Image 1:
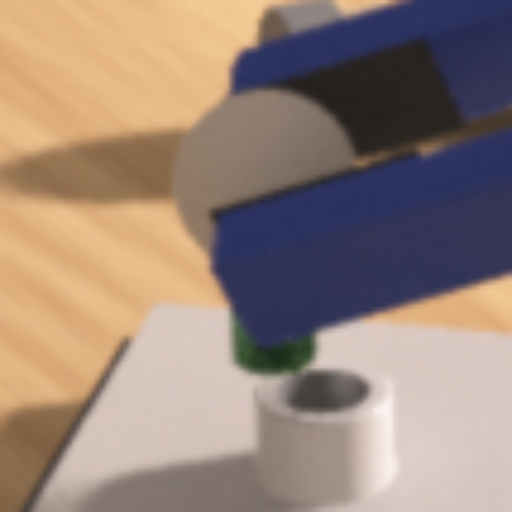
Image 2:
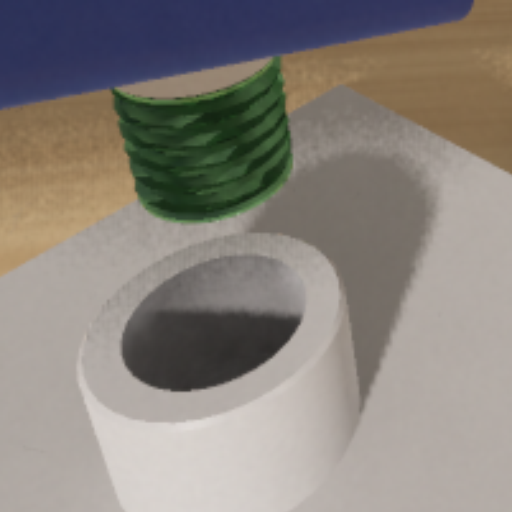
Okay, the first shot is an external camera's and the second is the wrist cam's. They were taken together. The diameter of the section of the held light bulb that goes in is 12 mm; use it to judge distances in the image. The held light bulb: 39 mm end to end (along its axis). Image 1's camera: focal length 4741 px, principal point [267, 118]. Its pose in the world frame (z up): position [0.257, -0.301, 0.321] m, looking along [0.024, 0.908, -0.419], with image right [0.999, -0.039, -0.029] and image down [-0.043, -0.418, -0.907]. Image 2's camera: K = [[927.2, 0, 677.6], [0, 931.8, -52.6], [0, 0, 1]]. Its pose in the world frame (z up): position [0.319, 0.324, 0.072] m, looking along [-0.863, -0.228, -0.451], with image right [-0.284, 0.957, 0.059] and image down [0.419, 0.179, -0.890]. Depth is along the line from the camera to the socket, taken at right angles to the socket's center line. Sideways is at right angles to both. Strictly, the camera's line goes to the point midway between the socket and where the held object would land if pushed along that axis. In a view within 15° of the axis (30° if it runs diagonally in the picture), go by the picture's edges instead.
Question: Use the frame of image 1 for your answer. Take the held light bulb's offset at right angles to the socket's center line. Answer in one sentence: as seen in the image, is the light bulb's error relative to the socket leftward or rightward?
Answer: Its error is leftward.
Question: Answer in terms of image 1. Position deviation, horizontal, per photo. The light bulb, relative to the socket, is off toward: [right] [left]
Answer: Left
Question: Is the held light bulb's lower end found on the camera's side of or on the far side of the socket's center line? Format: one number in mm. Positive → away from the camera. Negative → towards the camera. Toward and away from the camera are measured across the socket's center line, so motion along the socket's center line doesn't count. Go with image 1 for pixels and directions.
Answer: -4.2
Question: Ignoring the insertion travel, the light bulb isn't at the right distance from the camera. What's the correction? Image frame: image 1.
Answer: Move it farther from the camera.
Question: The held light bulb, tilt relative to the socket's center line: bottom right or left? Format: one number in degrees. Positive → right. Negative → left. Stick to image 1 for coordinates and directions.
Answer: 1
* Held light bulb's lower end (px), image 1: [275, 358]
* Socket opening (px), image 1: [323, 391]
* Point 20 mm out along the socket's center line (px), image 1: [319, 262]
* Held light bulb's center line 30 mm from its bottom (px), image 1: [264, 162]
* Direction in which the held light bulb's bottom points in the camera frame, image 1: [0.05, 0.91, 0.42]
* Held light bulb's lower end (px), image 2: [218, 176]
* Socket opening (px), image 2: [217, 317]
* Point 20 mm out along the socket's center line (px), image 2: [168, 109]
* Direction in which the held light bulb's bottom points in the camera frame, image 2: [-0.07, 0.90, 0.44]
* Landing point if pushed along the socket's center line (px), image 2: [232, 245]
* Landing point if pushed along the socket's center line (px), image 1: [276, 406]
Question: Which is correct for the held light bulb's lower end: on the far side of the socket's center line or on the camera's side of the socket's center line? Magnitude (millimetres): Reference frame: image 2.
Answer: Far side, 7.4 mm
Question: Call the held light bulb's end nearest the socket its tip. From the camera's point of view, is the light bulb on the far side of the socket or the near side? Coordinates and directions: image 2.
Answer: The far side
